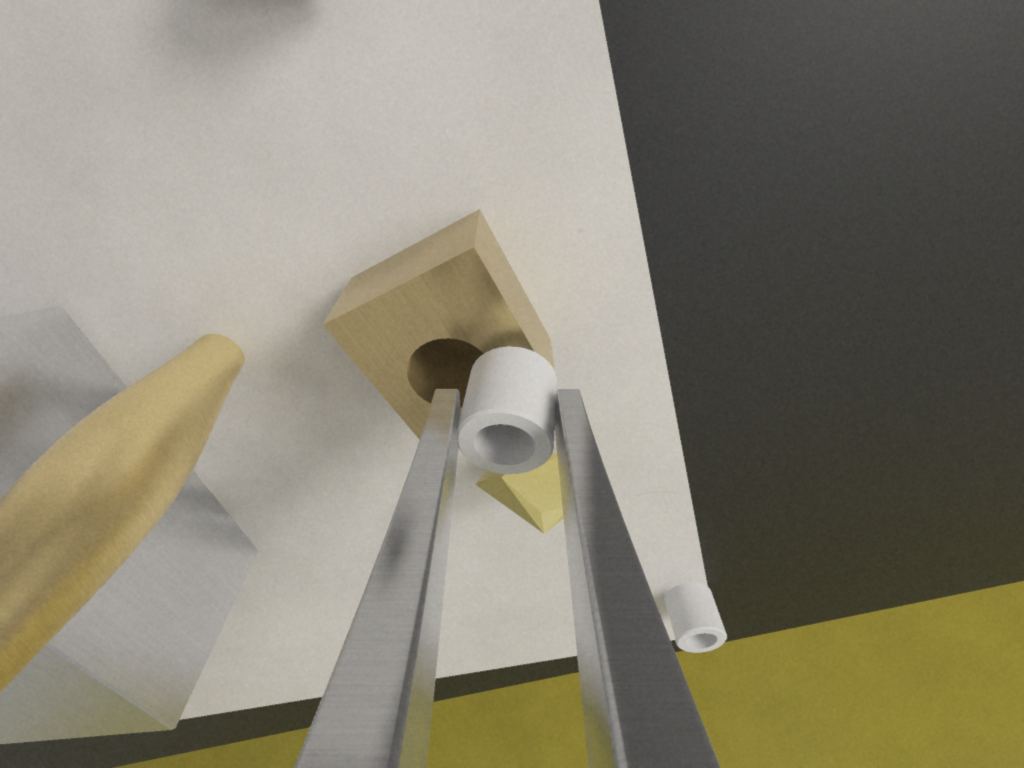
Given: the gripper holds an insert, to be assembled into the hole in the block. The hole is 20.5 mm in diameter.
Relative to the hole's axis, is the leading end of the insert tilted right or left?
right
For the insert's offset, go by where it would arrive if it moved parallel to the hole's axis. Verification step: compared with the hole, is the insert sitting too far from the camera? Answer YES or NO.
NO
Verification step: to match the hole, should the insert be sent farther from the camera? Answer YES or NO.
YES
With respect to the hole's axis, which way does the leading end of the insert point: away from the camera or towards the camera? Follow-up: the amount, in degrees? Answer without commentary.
towards, 7°
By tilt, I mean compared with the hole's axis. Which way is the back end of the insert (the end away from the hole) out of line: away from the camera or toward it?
Away from the camera
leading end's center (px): (513, 380)
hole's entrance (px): (450, 375)
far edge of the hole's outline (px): (449, 408)
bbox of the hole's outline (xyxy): [406, 338, 492, 408]
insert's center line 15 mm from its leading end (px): (506, 428)
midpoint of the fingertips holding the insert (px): (507, 405)
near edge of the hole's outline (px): (451, 338)
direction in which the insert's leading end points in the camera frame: [0.10, -0.67, 0.74]
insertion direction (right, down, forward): [0.00, -0.59, 0.81]
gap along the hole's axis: 2.7 mm
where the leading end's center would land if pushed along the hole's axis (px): (513, 374)
